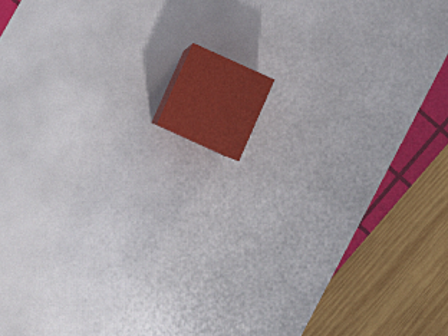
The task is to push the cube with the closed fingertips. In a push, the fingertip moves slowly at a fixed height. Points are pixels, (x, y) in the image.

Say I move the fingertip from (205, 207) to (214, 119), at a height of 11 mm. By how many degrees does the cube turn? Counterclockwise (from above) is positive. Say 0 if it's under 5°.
22
